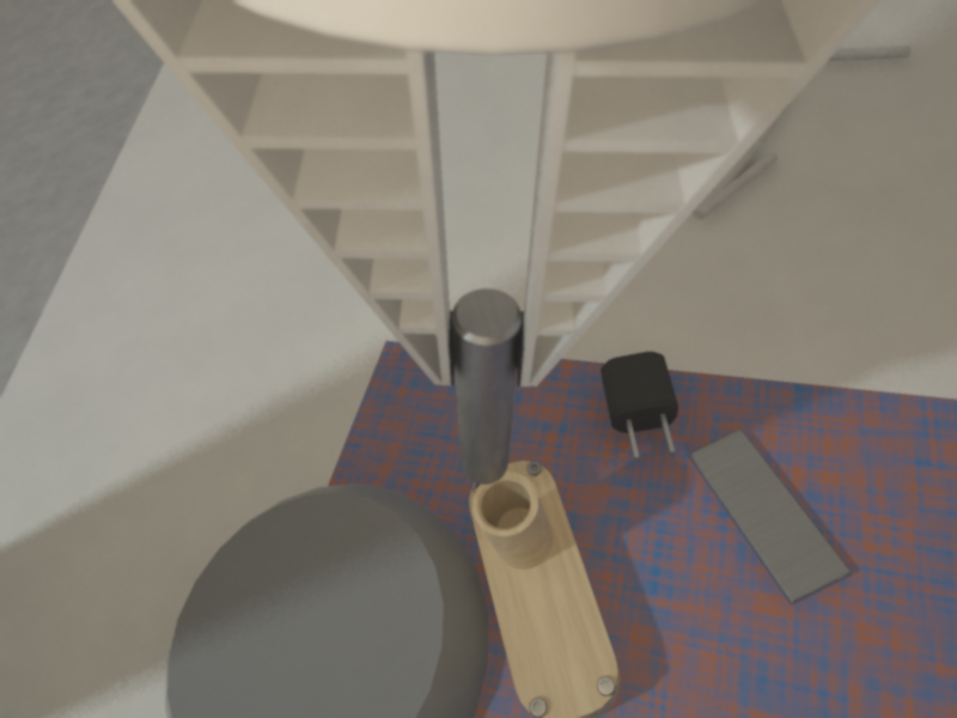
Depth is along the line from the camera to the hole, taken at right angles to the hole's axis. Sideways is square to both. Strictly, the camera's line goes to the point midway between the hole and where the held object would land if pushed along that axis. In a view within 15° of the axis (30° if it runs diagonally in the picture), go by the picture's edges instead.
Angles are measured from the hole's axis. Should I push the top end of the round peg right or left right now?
Left

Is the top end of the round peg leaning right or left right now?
Right

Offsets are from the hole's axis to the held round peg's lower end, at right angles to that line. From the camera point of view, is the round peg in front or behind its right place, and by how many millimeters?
Behind, 7 mm

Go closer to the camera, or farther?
Closer.

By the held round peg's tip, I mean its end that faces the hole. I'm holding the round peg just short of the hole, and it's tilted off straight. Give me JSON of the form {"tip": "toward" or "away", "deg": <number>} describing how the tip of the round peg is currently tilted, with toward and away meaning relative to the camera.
{"tip": "away", "deg": 7.2}

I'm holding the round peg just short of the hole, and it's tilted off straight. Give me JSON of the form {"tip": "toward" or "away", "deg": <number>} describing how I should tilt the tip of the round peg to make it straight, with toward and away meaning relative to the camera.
{"tip": "toward", "deg": 7.2}
